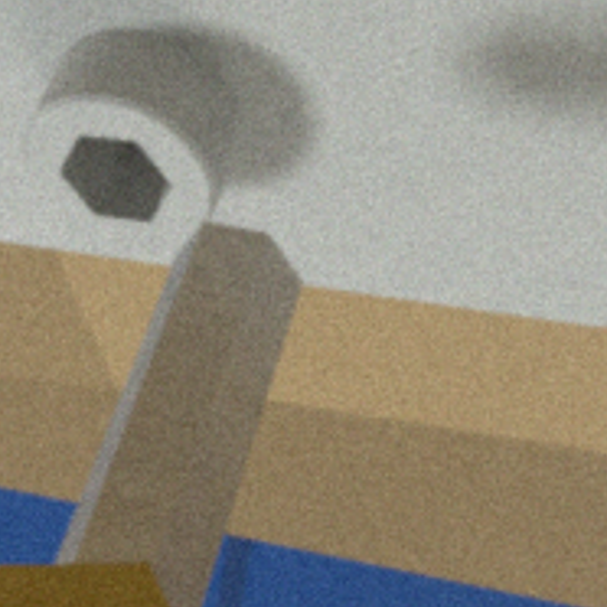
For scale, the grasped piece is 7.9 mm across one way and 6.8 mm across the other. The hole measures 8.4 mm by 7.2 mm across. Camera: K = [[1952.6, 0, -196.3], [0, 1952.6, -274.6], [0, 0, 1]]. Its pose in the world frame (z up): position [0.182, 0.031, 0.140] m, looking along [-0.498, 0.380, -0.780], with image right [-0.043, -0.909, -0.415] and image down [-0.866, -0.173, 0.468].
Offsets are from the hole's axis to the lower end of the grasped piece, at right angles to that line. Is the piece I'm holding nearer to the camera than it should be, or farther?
It's nearer than it should be.
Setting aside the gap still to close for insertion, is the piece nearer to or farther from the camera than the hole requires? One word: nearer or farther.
nearer
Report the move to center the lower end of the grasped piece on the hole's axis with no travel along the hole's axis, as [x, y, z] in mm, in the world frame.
[-7.1, 11.2, 0.0]
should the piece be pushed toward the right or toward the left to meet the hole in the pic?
toward the left
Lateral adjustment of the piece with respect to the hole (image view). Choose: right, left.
Left
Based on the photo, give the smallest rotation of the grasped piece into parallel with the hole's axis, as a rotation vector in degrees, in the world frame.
[0, 0, 0]
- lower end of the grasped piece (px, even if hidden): [240, 264]
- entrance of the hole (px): [115, 179]
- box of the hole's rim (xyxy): [61, 135, 170, 222]
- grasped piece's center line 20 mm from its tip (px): [149, 519]
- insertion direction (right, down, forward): [0.42, -0.47, 0.78]
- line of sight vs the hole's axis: 45°
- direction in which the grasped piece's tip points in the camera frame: [0.42, -0.47, 0.78]
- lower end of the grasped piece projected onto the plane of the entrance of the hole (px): [283, 142]
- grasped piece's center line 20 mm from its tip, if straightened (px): [150, 519]
